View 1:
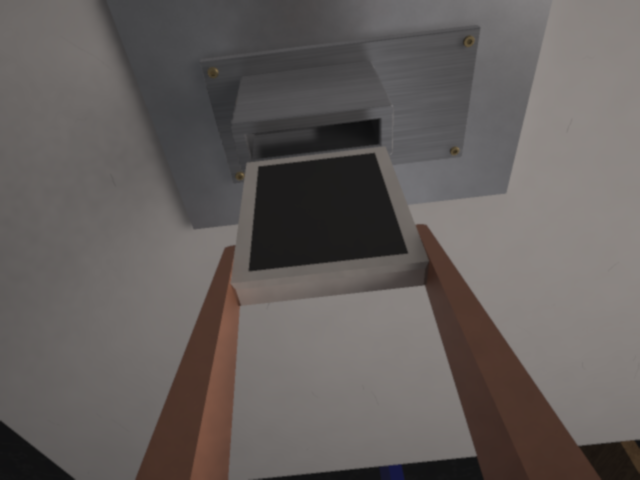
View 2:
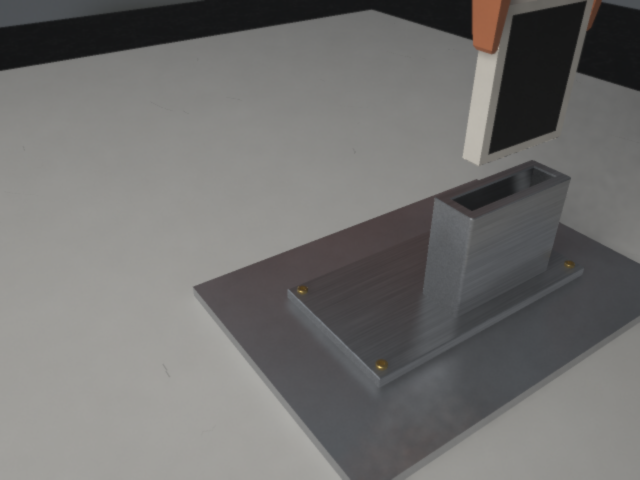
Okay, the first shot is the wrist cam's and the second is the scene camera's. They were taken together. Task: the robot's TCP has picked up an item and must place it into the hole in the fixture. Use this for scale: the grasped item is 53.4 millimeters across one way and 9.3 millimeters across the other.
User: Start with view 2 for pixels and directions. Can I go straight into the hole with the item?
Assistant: Yes. It's lined up and straight, so guide it straight in.

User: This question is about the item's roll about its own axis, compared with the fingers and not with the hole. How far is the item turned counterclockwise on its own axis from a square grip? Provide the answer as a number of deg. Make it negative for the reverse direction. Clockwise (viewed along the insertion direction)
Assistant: 0
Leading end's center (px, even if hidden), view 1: [316, 163]
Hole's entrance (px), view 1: [314, 140]
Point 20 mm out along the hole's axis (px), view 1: [316, 164]
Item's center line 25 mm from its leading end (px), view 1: [321, 200]
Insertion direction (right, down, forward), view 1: [-0.06, -0.64, 0.76]
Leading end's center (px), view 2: [512, 149]
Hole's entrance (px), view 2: [505, 186]
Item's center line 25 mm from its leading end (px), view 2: [523, 94]
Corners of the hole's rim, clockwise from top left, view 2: [451, 198], [534, 166], [554, 175], [471, 210]
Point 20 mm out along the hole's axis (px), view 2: [513, 146]
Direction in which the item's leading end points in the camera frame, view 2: [0.00, 0.83, 0.56]
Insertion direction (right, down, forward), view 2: [0.00, 0.83, 0.56]
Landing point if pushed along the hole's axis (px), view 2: [505, 186]
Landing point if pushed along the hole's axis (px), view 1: [314, 140]
